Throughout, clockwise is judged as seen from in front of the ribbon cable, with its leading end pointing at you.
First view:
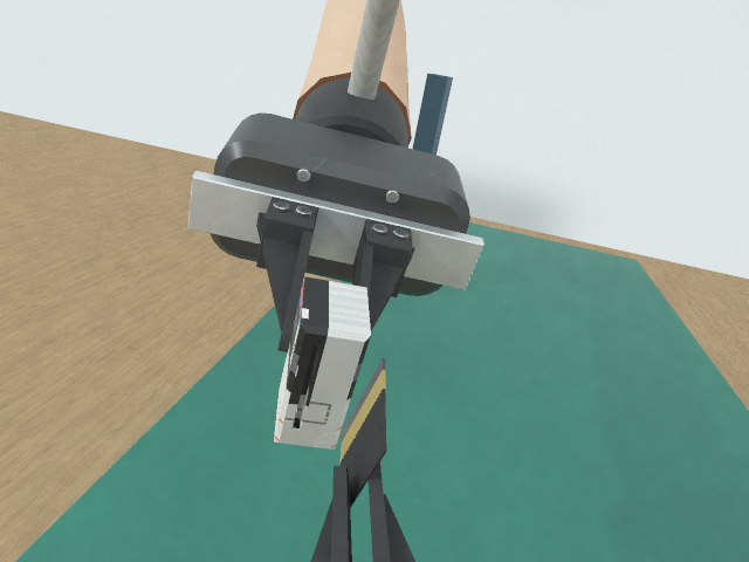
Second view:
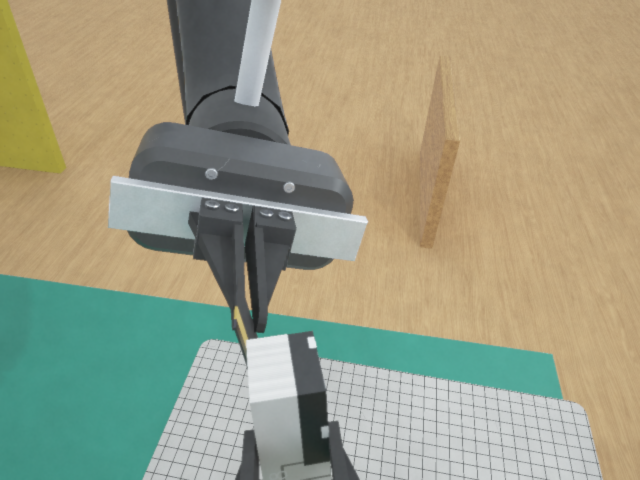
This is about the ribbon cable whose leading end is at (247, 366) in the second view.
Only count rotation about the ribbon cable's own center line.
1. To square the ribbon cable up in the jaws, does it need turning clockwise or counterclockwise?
clockwise
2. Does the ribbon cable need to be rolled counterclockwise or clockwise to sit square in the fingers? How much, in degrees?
25° clockwise
